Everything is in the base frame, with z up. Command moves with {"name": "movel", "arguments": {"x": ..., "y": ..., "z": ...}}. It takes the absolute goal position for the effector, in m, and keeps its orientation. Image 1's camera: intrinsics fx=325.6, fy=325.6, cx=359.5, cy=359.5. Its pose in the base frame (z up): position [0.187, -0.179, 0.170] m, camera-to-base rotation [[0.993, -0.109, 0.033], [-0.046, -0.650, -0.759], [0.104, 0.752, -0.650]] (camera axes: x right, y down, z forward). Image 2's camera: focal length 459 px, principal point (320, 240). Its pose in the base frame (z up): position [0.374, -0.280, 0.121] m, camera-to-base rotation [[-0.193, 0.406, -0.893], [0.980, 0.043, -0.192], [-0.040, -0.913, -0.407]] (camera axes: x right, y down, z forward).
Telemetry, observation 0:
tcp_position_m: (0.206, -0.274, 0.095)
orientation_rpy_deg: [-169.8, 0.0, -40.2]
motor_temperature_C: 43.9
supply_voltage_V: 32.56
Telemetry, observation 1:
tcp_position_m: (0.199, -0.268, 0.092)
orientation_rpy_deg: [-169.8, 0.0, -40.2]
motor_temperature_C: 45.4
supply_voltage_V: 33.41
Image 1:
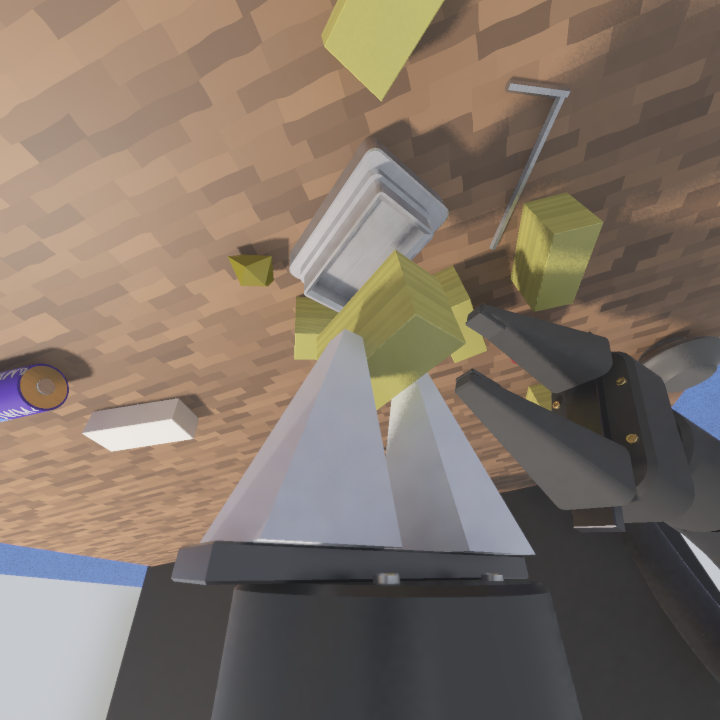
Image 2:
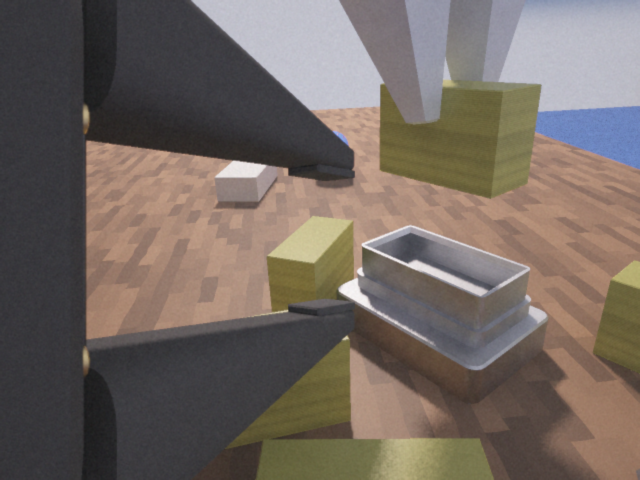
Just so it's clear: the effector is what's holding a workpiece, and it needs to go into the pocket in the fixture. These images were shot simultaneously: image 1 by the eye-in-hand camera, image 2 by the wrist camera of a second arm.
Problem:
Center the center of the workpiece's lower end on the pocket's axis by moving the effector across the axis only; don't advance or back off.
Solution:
{"name": "movel", "arguments": {"x": 0.199, "y": -0.269, "z": 0.092}}

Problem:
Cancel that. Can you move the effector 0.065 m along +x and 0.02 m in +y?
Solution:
{"name": "movel", "arguments": {"x": 0.264, "y": -0.248, "z": 0.092}}

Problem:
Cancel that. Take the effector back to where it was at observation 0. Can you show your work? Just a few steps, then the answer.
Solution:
Now at (0.199, -0.268, 0.092)
Move by (0.007, -0.006, 0.003)
x: 0.199 + 0.007 = 0.206
y: -0.268 - 0.006 = -0.274
z: 0.092 + 0.003 = 0.095
Final answer: {"name": "movel", "arguments": {"x": 0.206, "y": -0.274, "z": 0.095}}

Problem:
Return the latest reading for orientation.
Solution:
[-169.8, 0.0, -40.2]
